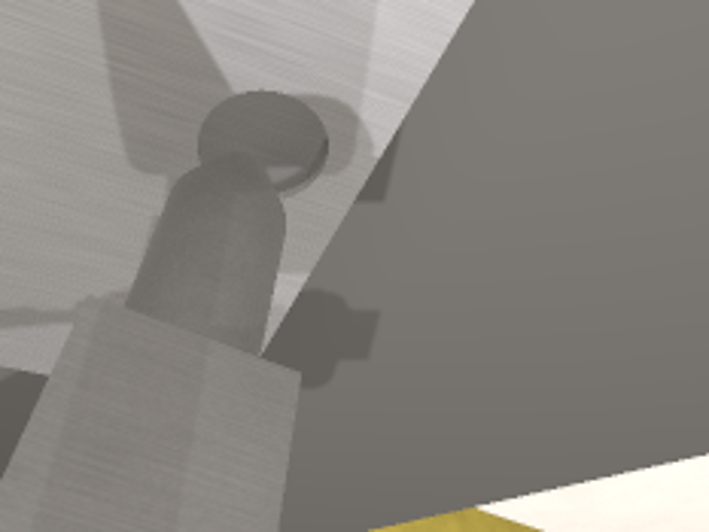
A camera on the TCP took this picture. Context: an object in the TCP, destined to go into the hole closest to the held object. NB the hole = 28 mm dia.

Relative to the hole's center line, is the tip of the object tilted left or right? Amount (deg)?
7° right

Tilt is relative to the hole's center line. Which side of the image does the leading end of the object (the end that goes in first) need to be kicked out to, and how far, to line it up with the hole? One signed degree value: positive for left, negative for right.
7°

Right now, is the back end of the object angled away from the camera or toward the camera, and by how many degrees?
Toward the camera, 12 degrees

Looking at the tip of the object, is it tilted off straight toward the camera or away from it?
Away

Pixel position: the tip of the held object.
(237, 182)

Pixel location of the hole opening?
(262, 150)

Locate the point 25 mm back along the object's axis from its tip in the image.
(215, 254)

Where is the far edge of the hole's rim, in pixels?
(259, 201)

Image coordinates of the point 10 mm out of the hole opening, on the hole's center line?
(261, 184)

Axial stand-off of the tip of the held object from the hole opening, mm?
12 mm

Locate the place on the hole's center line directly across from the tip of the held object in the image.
(261, 189)

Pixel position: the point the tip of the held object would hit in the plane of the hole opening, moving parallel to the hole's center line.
(240, 143)
